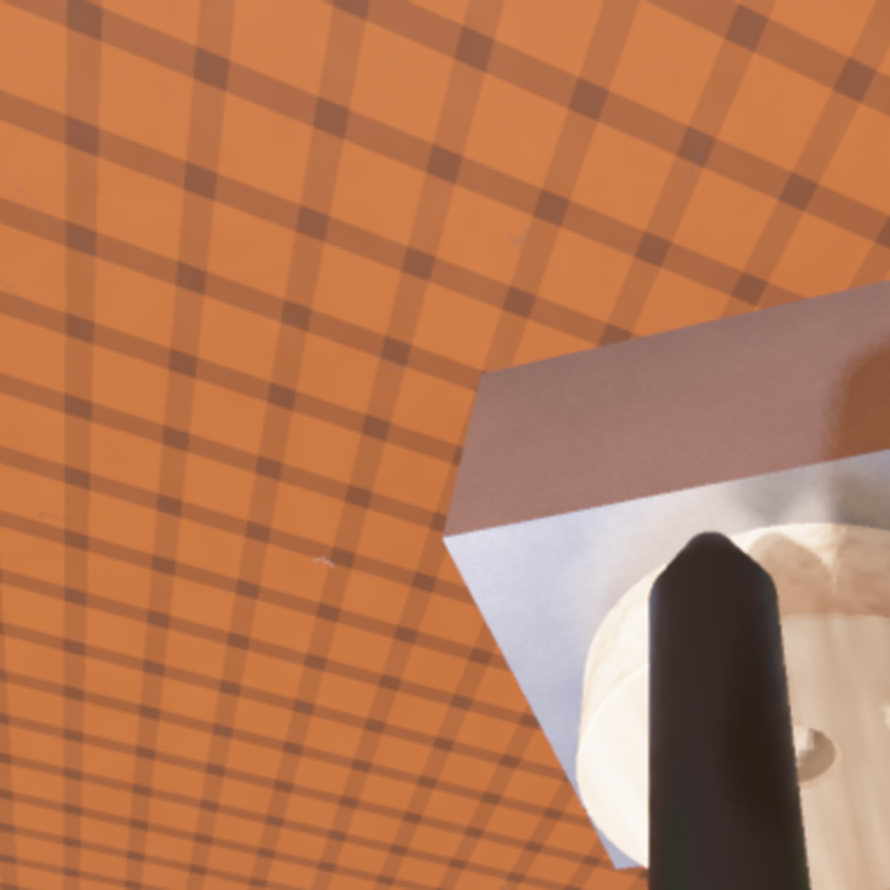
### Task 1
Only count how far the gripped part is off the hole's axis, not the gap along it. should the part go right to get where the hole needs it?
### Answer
yes
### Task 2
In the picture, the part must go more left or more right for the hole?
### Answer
More right
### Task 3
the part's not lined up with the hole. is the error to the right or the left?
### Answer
to the left
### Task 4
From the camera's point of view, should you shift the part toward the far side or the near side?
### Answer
The far side
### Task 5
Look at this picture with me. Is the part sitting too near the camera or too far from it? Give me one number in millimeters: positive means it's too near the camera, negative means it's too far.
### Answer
+41 mm
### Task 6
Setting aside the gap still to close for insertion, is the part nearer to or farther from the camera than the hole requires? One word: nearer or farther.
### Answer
nearer
